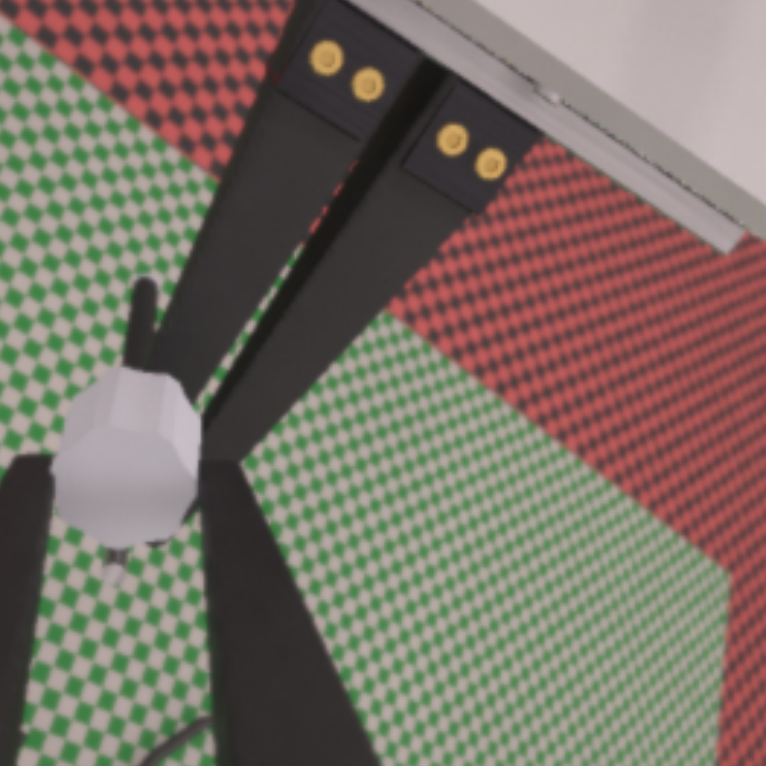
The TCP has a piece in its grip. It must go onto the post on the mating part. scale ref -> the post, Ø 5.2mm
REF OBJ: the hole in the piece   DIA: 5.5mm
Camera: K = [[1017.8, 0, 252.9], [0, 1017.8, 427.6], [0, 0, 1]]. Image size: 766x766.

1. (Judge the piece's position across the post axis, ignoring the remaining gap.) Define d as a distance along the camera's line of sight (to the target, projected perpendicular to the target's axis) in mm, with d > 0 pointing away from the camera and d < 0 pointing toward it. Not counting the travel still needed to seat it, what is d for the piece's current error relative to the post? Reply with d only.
-35.0
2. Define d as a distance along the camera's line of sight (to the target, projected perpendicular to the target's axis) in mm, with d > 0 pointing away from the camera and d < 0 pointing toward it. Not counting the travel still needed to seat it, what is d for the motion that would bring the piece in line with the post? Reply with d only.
35.0
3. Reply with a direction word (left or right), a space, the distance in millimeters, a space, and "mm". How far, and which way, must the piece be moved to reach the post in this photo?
left 0.9 mm
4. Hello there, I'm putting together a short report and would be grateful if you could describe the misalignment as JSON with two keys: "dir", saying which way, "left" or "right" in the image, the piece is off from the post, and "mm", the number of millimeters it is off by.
{"dir": "right", "mm": 0.9}
